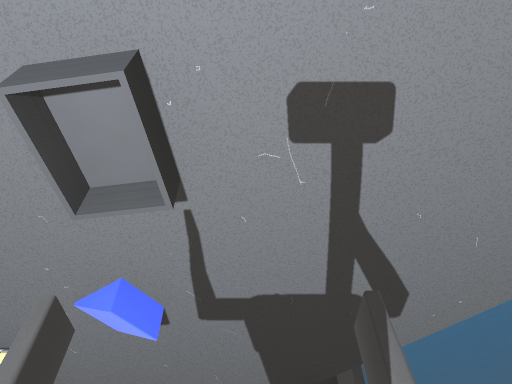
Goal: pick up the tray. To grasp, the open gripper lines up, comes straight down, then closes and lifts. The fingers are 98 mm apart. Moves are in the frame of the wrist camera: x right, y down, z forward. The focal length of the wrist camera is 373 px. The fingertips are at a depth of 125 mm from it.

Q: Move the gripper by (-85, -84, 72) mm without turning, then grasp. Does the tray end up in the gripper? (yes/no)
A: no

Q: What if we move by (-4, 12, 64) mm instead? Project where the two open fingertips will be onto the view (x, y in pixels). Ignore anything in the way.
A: (122, 296) and (316, 293)

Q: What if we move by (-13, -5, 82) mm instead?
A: (117, 257) and (293, 255)

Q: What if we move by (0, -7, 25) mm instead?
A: (97, 275) and (341, 272)
